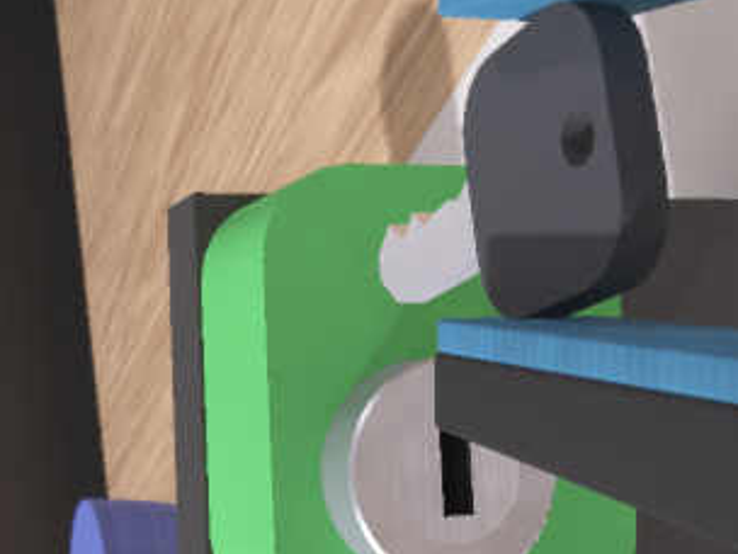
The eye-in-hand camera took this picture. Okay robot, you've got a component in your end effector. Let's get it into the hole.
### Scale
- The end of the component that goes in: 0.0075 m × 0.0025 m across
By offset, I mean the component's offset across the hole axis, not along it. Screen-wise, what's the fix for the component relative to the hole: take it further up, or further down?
Take it further down on the screen.
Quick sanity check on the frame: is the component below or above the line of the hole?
Above
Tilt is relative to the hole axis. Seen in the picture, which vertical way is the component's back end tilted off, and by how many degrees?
Up, 8°
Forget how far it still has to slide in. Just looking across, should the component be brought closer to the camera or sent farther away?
farther away
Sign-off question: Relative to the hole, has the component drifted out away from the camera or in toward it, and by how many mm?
In toward the camera, 8.8 mm
